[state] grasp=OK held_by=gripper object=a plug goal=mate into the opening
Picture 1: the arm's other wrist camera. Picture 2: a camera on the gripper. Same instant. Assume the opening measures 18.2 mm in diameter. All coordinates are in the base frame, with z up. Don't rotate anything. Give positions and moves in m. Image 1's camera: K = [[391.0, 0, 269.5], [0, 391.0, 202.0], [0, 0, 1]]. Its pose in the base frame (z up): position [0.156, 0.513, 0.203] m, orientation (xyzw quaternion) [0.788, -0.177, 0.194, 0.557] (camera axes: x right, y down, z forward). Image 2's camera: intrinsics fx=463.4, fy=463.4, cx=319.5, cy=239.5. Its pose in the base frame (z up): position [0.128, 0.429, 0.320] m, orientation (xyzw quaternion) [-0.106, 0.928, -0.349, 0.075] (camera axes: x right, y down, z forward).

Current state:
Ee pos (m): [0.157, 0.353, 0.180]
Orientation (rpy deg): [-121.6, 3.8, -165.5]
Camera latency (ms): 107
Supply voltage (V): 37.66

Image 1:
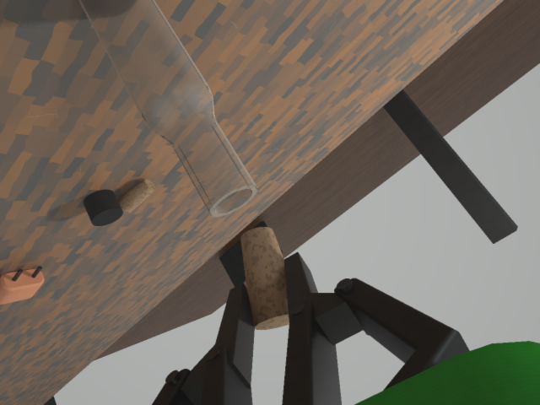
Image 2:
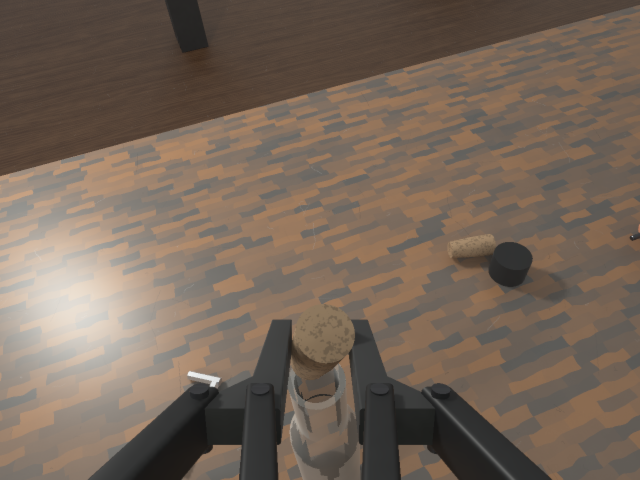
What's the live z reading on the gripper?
0.180 m
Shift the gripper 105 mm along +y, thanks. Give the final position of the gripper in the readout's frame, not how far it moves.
[0.157, 0.458, 0.180]
